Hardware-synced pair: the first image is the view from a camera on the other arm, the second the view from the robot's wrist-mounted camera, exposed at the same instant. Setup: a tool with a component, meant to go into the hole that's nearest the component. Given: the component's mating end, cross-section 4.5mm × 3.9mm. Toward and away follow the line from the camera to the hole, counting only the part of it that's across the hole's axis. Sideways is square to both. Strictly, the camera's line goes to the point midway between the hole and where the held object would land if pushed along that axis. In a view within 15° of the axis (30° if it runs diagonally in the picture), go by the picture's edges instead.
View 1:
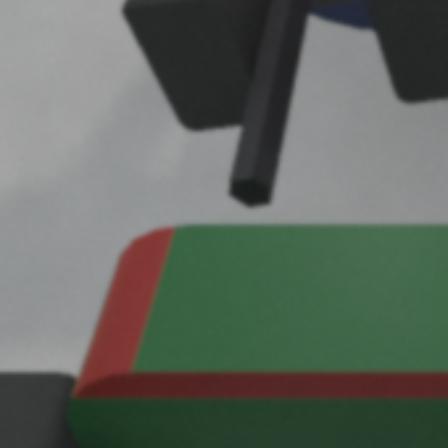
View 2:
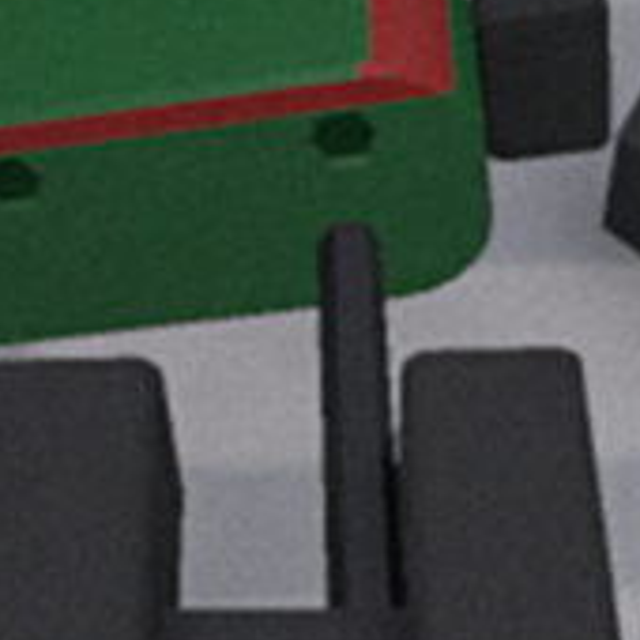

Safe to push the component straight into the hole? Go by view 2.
Not yet. Twist the component 12° counterclockwise, as seen from its back end. Then slide it straight in.
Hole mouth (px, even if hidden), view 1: [232, 270]
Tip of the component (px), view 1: [250, 193]
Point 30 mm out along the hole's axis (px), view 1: [285, 59]
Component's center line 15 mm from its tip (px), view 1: [272, 88]
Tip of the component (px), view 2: [348, 240]
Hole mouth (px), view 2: [343, 140]
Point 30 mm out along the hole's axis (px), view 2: [352, 477]
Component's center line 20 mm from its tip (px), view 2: [359, 473]
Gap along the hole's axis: 10.0 mm
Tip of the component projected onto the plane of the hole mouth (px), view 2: [346, 141]
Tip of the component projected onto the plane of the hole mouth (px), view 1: [230, 272]
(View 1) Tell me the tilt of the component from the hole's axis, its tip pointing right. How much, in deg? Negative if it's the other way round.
1
